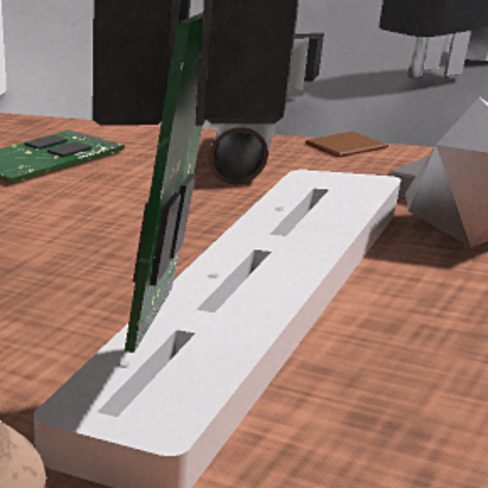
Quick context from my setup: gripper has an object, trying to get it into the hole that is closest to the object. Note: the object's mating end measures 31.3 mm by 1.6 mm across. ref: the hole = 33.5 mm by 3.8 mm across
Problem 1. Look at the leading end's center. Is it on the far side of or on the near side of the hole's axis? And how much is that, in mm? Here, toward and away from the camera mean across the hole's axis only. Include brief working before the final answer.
Leading end at (149, 318), hole at (149, 370)
Gap along the axis ≈ 12.2 mm
Pushed straight in, it lands at (147, 381)
Its miss has a component of 11.3 px to the near side
Scale that way ≈ 2.77 px/mm
Offset = 11.3 / 2.77 = 4.1 mm
=> 4.1 mm to the near side
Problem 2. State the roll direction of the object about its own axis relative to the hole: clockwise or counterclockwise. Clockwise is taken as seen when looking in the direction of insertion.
counterclockwise
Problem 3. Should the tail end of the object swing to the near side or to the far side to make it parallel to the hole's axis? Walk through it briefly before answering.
If it were straight, the object would be seen about 64° from end-on
It's seen about 69° from end-on
Its tail end leans 69 - 64 = 5° to the far side, so its leading end points to the near side
=> near side
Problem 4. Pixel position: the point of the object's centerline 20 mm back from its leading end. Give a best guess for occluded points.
(170, 199)
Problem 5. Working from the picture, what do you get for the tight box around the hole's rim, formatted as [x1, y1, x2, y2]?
[96, 329, 195, 417]
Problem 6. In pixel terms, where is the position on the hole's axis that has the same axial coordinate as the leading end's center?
(151, 308)
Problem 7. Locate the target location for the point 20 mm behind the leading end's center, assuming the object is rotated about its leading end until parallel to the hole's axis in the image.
(153, 201)
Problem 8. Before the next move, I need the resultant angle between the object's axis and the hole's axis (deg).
9
